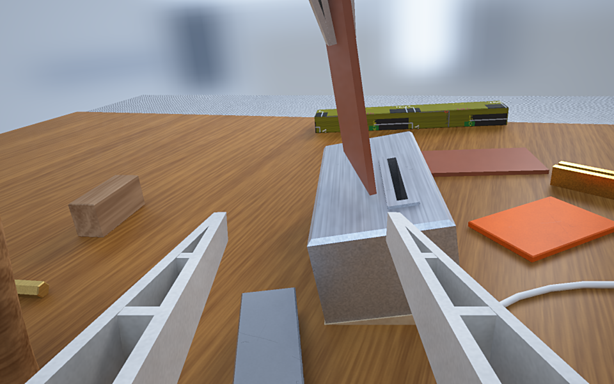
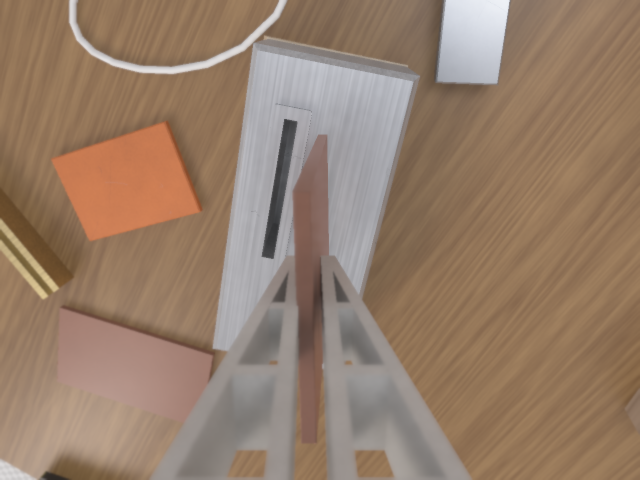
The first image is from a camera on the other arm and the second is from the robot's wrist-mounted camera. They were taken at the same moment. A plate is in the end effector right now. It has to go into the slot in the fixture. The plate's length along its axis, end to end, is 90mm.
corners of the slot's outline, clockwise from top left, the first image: x=386, y=158, x=395, y=157, x=408, y=199, x=396, y=200
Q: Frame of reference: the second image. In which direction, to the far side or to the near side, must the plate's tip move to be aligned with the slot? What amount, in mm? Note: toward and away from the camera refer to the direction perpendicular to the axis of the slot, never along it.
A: near side, 0.1 mm
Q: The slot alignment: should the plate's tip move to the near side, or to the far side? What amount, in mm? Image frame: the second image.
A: near side, 0.1 mm
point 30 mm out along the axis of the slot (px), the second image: x=267, y=222
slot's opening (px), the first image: x=396, y=176
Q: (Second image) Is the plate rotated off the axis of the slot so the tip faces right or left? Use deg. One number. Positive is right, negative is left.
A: 2
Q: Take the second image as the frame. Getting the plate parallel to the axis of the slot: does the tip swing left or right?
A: left
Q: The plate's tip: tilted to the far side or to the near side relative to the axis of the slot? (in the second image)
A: far side
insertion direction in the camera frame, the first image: [0.21, 0.90, 0.37]
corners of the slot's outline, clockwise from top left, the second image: x=284, y=118, x=297, y=121, x=273, y=259, x=261, y=256
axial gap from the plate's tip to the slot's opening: 6.0 mm
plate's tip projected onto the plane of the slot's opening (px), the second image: x=324, y=203
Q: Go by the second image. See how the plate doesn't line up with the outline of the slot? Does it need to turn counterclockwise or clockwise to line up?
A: clockwise
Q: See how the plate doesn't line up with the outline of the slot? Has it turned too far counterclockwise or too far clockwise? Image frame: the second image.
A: counterclockwise
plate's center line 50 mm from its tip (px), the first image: x=342, y=67
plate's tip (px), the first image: x=358, y=170
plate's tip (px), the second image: x=324, y=208
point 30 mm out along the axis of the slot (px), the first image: x=387, y=115
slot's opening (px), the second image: x=278, y=192
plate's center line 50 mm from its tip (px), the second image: x=316, y=255
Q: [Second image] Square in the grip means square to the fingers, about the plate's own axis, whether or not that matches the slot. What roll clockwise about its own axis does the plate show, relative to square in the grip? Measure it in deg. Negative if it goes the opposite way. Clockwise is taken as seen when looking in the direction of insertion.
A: -1
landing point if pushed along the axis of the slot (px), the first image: x=360, y=181
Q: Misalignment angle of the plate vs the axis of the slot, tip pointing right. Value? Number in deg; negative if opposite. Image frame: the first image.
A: -2
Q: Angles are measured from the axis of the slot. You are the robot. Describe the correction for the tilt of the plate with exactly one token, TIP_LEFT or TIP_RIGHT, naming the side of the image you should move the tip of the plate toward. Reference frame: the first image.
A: TIP_RIGHT
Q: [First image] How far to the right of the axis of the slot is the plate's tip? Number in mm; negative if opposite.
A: -17.3
